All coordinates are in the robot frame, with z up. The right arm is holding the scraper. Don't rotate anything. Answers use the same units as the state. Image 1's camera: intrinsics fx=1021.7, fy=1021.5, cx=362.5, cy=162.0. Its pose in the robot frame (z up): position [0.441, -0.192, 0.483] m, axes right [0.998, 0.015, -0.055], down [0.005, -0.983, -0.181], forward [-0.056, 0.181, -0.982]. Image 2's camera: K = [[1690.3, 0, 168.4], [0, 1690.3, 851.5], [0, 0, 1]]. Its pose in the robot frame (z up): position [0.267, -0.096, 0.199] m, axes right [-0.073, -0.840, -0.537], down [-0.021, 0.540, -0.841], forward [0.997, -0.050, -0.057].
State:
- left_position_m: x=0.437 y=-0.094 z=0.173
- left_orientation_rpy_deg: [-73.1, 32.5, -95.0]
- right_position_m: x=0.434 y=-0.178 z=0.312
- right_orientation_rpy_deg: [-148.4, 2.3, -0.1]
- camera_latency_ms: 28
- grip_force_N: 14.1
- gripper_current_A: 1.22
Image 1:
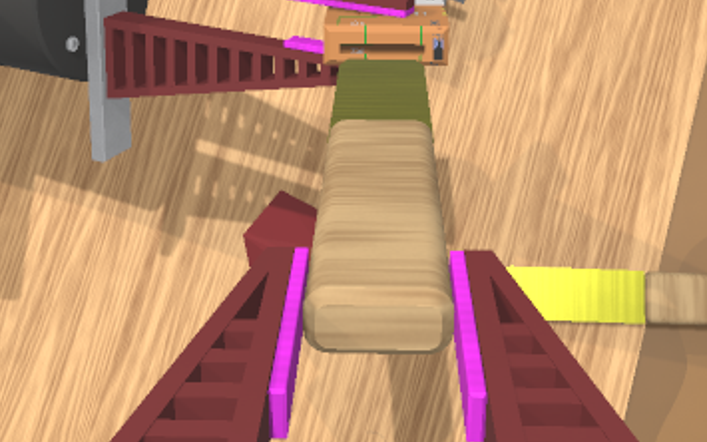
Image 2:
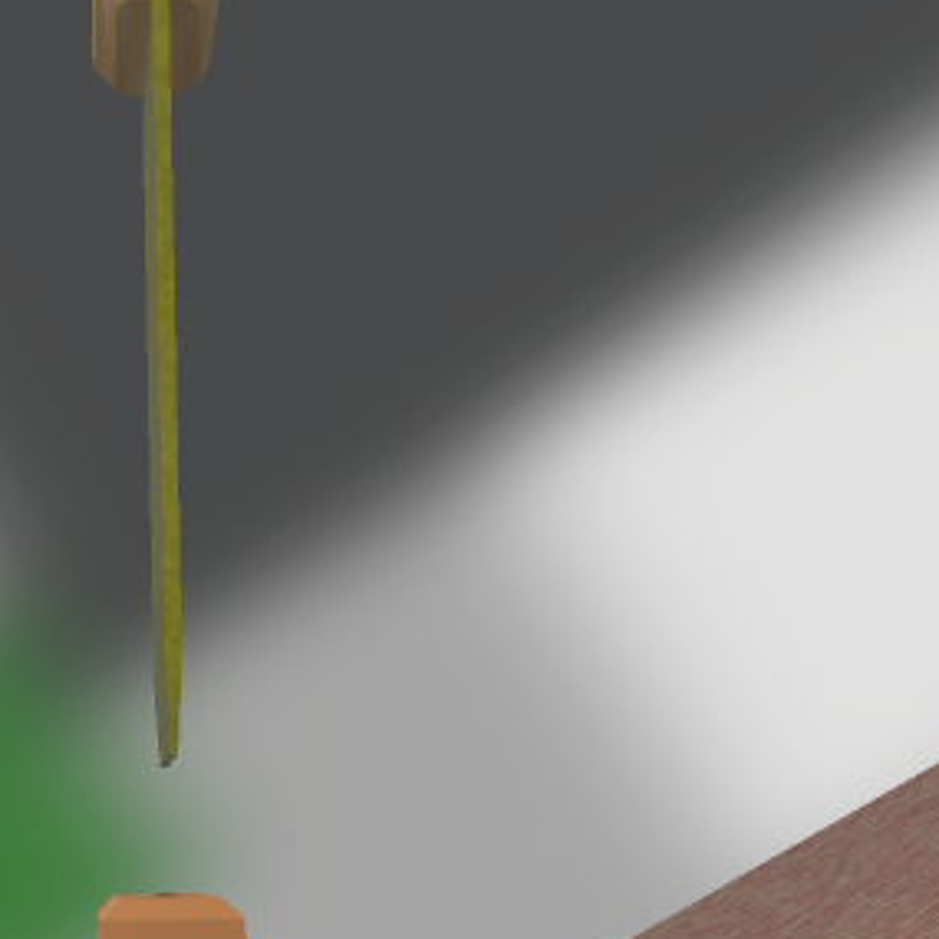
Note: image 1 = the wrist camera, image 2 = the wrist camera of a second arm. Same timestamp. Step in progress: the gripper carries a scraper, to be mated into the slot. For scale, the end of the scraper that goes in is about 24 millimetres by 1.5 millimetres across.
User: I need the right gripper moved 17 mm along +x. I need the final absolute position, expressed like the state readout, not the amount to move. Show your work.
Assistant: Now at x=0.434 y=-0.178 z=0.312
Move by x=0.017 y=0.000 z=0.000
x: 0.434 + 0.017 = 0.451
y: -0.178 + 0.000 = -0.178
z: 0.312 + 0.000 = 0.312
So: x=0.451 y=-0.178 z=0.312

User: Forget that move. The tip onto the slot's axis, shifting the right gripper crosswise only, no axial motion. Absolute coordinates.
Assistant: x=0.434 y=-0.178 z=0.312
